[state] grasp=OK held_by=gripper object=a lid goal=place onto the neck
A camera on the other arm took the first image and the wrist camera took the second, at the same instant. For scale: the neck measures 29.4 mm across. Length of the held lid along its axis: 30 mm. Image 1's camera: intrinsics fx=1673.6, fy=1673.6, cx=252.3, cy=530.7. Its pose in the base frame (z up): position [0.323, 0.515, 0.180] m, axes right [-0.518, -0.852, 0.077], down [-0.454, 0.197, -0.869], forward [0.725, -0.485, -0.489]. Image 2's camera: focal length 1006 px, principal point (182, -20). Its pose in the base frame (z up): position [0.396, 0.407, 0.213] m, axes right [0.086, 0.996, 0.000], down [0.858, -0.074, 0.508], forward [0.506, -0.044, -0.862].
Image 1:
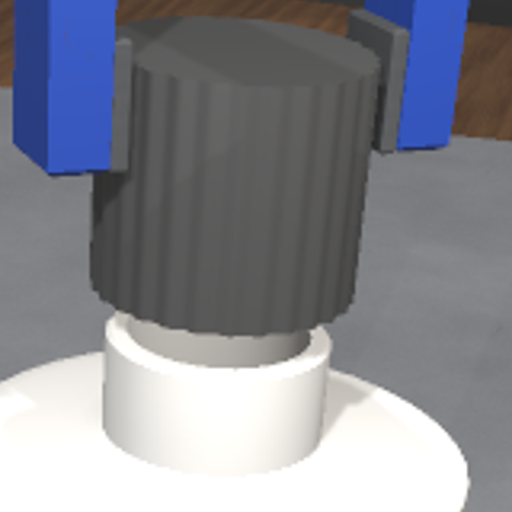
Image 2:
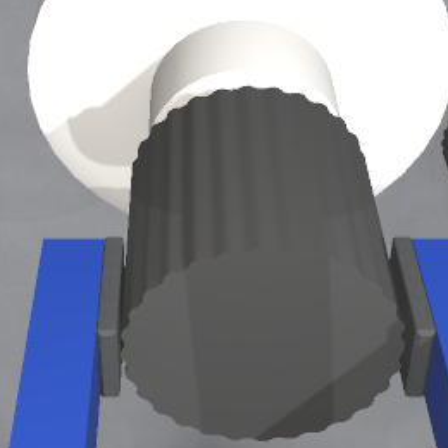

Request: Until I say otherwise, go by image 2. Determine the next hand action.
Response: It's lined up and straight, so slide it straight on.
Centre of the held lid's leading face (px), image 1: (222, 284)
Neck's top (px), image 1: (218, 330)
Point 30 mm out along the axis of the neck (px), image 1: (235, 100)
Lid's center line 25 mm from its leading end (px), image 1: (236, 90)
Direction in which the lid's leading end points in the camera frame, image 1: [-0.08, 0.87, 0.49]
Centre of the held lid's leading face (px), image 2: (248, 180)
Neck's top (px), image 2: (246, 151)
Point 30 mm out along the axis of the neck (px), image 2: (259, 310)
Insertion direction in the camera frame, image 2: [0.00, -0.51, 0.86]
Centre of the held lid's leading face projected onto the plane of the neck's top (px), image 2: (246, 152)
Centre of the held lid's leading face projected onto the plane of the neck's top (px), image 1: (218, 330)
